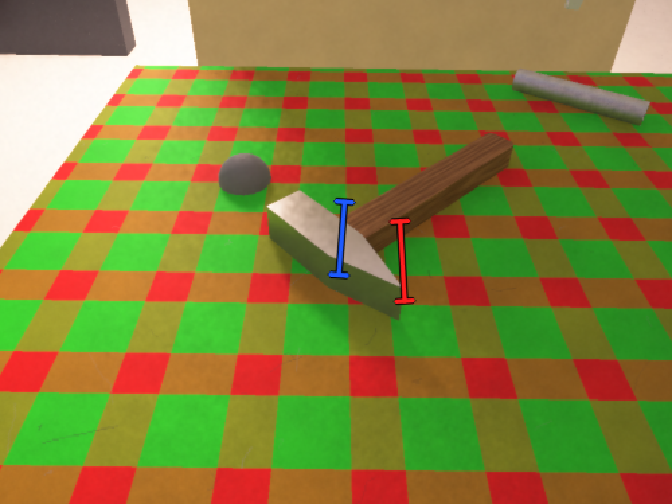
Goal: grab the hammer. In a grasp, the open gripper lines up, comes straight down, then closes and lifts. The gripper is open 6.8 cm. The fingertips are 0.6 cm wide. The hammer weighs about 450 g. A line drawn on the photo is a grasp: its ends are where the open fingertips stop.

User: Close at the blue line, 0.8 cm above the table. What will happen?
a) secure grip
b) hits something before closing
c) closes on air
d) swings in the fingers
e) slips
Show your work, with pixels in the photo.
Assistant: Open fingertips: (338, 274) and (344, 201)
Way in: a finger hits the hammer at (344, 256).
Answer: b
